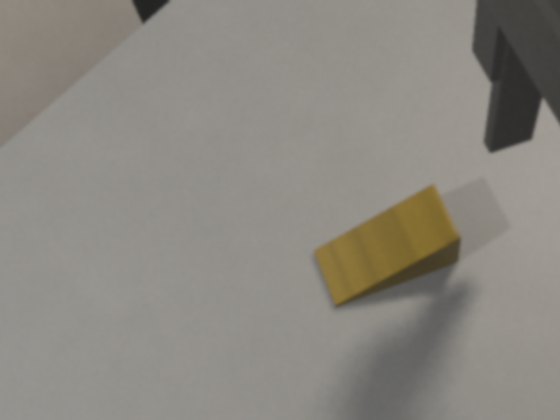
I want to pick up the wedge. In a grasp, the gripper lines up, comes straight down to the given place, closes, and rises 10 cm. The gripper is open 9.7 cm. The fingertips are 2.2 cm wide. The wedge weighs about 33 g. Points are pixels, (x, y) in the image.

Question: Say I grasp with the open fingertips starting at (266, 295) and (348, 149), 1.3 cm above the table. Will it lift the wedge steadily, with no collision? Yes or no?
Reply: No
